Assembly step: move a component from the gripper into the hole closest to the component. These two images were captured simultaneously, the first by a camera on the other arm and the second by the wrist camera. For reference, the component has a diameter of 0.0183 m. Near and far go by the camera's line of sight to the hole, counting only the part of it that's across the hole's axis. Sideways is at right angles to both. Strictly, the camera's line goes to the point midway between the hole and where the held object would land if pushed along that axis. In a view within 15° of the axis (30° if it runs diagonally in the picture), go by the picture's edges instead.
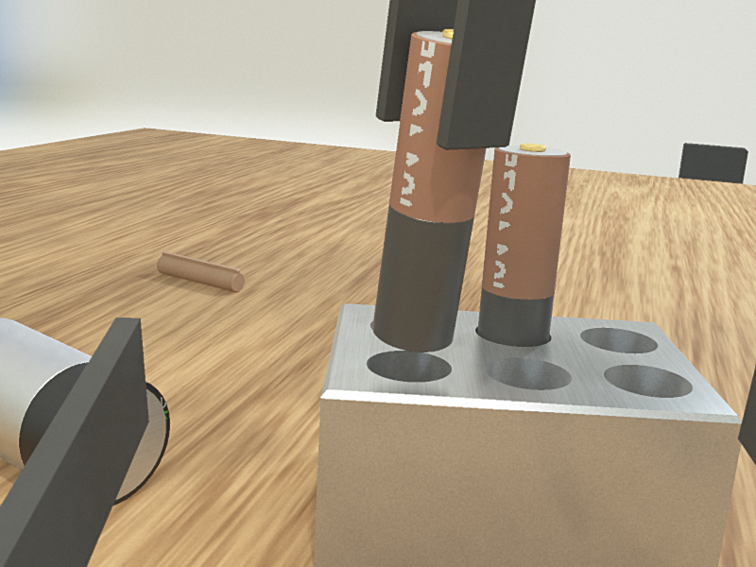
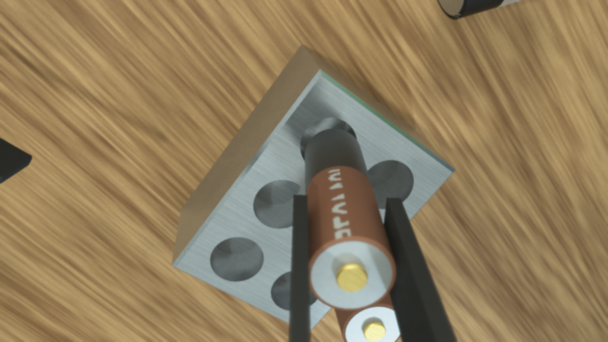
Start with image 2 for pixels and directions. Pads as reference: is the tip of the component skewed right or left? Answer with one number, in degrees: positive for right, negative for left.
0
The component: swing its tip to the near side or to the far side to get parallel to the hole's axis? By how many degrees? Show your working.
If it were straight, the component would be seen about 26° from end-on
It's seen about 22° from end-on
Its back end leans 26 - 22 = 4° to the near side, so its tip points to the far side
Final answer: Near side, 4°
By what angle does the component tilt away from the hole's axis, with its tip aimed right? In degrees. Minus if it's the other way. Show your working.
Tip at (333, 154)
50 mm back along its center line: (345, 236)
If it were straight, that would be at (374, 238)
The difference has a component of 25.0 px left
At about 4.33 px/mm, that's 25.0 / 4.33 = 5.8 mm
Its back end leans asin(5.8 / 50) = 7° that way, so its tip points right
Final answer: +7
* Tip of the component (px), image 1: (412, 334)
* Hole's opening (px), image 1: (409, 365)
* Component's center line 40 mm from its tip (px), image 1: (439, 162)
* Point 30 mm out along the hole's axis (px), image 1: (418, 237)
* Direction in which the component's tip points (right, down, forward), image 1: [-0.12, 0.91, 0.39]
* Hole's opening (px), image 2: (328, 145)
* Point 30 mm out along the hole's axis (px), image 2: (348, 184)
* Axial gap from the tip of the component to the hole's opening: 7.5 mm
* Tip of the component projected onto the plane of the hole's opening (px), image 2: (328, 146)
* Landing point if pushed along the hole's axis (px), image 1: (410, 365)
